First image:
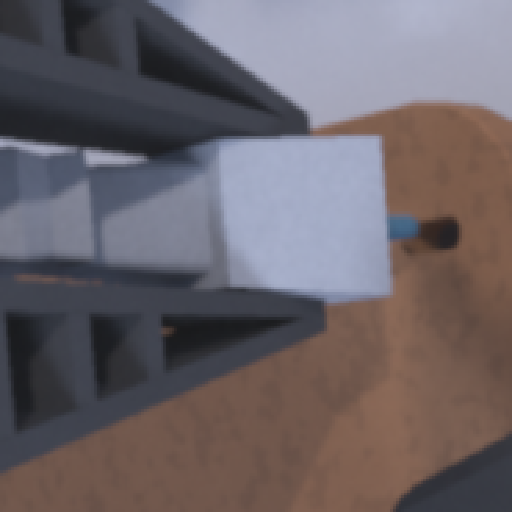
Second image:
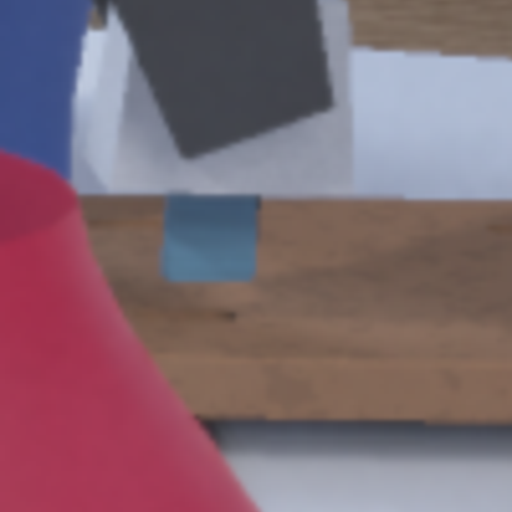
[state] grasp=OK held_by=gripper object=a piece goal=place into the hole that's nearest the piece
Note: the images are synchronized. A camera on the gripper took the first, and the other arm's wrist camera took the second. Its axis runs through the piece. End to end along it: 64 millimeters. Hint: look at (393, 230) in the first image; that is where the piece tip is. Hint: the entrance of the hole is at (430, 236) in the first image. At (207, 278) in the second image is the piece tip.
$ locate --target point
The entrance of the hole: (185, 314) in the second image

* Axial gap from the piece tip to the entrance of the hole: 4 mm
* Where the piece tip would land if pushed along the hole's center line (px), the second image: (204, 316)
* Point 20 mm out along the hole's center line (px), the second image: (200, 95)
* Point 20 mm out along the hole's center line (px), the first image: (267, 233)
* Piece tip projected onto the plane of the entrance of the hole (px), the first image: (419, 231)

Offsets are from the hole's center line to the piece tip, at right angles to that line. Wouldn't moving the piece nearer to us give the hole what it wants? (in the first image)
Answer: Yes

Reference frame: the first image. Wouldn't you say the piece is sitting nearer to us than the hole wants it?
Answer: No
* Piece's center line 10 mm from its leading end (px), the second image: (215, 169)
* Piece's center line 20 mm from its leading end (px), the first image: (223, 226)

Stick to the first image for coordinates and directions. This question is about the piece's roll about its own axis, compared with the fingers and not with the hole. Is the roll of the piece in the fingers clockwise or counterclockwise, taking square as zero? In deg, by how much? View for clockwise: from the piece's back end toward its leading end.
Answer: 0 degrees

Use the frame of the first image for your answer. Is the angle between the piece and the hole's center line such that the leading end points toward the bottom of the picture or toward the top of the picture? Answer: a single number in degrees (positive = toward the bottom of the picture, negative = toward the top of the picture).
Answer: 0

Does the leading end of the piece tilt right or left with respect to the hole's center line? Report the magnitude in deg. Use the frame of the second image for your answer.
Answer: 0 degrees
